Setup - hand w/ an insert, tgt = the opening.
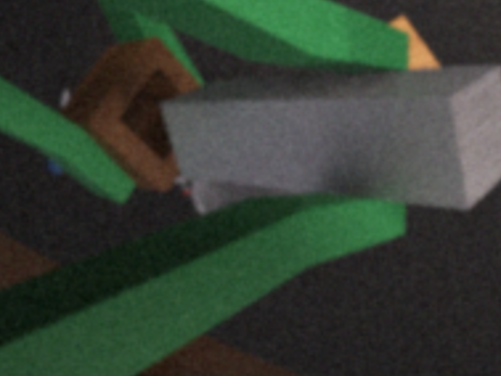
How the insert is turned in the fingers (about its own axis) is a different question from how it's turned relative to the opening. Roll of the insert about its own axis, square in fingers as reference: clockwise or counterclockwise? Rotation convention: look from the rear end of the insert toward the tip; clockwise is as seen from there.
Counterclockwise
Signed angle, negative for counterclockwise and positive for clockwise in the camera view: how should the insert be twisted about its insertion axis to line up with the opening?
-30°
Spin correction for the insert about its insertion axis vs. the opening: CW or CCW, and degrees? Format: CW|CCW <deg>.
CCW 30
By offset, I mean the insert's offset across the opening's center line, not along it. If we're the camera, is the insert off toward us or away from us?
toward us
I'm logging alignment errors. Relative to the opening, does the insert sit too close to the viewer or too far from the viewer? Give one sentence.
It sits too close to the viewer.
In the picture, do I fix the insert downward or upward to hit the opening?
Fix it upward in the picture.
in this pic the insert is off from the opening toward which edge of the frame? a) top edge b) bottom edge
b
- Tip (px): (200, 126)
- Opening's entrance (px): (160, 114)
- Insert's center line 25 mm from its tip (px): (277, 128)
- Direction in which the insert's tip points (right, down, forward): [-0.79, -0.03, 0.62]
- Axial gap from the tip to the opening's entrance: 20 mm
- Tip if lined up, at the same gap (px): (208, 114)
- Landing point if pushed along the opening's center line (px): (152, 125)
